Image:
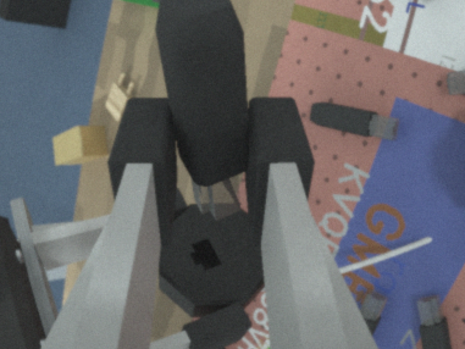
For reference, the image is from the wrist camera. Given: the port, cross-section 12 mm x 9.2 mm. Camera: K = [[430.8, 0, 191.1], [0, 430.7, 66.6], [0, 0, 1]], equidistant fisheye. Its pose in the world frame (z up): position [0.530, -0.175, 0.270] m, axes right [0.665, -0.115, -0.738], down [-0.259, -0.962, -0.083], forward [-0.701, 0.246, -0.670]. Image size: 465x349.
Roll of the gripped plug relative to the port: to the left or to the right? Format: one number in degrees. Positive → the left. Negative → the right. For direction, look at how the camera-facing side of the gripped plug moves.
2

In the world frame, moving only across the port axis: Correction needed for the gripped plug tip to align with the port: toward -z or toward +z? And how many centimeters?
-z, 0.60 cm

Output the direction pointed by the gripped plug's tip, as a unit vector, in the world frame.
[-0.53, -0.67, -0.52]

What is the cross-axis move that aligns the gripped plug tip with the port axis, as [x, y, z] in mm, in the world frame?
[-2.3, 7.8, -6.0]

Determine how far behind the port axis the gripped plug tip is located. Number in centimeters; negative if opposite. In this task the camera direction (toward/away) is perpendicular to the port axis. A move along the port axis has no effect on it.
-1.01

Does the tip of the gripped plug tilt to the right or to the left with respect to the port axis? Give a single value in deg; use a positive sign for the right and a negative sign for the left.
11

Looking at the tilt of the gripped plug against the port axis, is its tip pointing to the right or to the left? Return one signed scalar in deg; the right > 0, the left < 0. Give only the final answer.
11

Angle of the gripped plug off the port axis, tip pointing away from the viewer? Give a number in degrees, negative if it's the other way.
-5

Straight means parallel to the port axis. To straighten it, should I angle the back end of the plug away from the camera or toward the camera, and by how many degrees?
Toward the camera, 5 degrees
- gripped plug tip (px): (218, 200)
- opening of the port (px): (206, 254)
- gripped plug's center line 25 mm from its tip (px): (210, 128)
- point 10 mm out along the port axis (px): (209, 242)
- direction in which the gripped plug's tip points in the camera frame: [0.11, 0.82, 0.56]
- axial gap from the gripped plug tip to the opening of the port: 5.60 cm
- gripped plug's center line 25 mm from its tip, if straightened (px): (231, 137)
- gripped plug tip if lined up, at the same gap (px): (224, 168)
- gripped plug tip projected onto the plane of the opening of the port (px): (201, 278)
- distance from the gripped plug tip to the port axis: 1.01 cm
